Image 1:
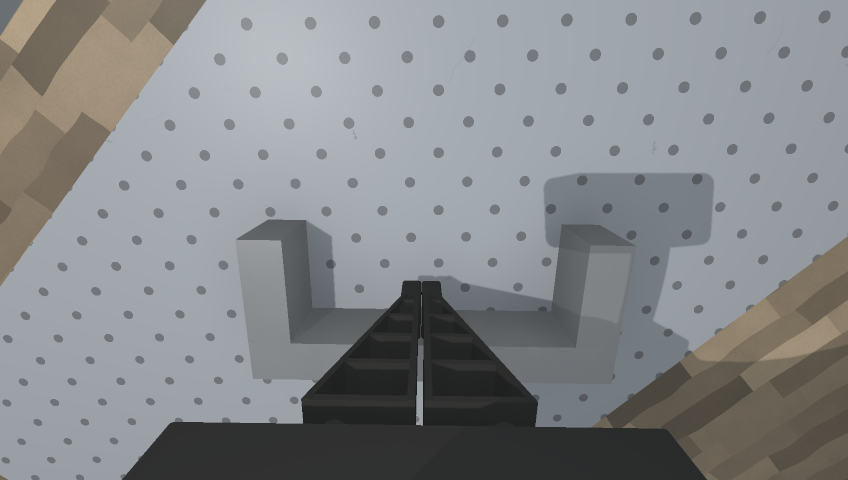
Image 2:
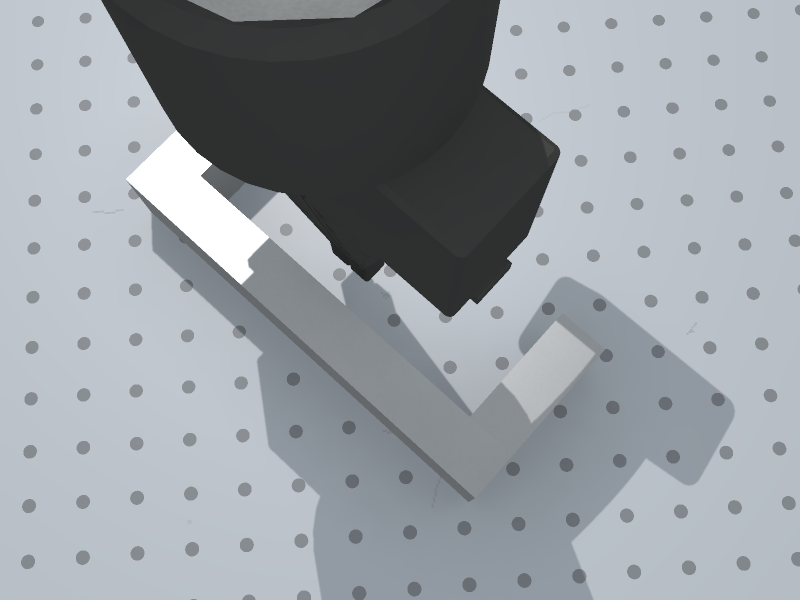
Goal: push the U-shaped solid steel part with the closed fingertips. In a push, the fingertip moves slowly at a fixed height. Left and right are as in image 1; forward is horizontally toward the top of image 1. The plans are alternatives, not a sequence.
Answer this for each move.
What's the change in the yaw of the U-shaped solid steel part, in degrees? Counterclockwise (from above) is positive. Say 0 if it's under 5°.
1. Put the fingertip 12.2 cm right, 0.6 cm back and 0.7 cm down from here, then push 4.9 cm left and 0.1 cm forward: 0
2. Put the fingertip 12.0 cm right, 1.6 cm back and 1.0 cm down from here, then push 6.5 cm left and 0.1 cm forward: 0
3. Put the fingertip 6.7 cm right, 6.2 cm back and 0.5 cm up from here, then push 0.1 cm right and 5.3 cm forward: 16
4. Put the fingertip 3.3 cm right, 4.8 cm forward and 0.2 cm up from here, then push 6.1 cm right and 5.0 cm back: -24
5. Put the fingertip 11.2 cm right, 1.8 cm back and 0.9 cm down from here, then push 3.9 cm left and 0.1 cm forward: 0
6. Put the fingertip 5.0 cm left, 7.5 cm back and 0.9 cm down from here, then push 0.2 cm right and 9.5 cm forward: -31
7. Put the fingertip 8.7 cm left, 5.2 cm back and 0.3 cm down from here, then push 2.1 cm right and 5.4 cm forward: -19
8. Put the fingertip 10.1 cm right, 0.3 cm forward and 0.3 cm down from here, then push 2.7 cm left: 0
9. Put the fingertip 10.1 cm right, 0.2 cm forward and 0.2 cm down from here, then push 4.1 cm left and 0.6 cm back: 0
